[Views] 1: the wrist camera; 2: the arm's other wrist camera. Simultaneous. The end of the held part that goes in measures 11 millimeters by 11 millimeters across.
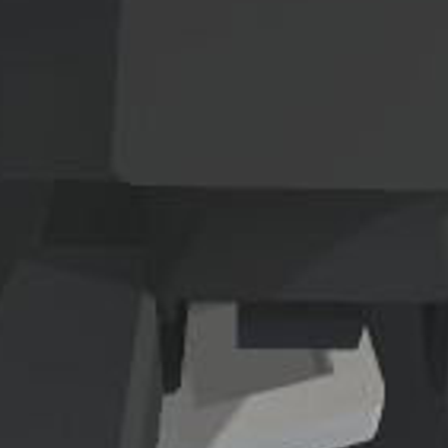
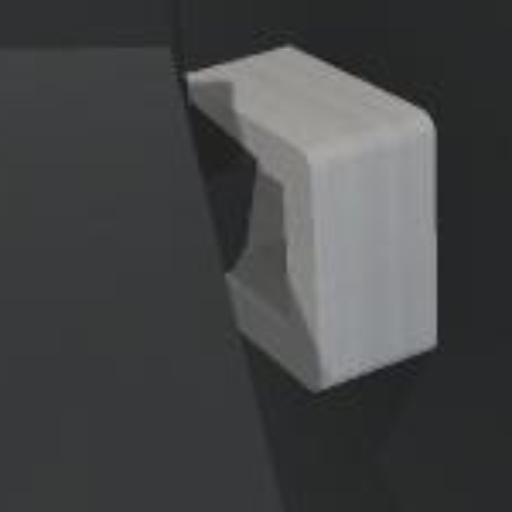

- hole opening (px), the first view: (247,324)
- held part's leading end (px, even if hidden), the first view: (296,296)
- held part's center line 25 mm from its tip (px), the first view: (308,211)
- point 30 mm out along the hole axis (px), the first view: (238,185)
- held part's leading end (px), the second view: (219,173)
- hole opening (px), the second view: (242,228)
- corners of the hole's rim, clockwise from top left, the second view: (200,137), (279,188), (287,325), (210,264)
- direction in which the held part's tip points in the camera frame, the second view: [0.86, -0.30, 0.41]
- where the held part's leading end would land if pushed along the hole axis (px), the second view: (232,169)
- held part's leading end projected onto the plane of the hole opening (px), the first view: (296,301)
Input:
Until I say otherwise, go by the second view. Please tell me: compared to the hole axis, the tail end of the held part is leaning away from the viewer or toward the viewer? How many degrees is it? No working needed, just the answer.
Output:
5.3° toward
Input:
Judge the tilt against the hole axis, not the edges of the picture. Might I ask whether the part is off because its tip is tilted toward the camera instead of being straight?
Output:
No
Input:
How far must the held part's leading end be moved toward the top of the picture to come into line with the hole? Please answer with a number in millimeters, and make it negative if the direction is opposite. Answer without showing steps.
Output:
-5.0
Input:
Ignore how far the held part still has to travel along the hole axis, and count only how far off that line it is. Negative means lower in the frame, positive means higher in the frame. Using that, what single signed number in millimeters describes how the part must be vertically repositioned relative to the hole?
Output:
-5.0 mm
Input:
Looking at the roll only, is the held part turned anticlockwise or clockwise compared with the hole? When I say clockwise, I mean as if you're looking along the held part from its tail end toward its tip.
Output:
clockwise
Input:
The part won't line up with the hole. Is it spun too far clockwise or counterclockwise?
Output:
It's spun 15.3° too far clockwise.
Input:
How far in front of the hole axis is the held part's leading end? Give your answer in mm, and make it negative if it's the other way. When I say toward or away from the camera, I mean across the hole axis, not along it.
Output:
1.7
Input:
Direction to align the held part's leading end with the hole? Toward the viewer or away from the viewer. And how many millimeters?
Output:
1.7 mm away
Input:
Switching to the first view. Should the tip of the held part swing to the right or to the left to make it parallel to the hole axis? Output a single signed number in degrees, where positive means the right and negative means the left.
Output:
1.3
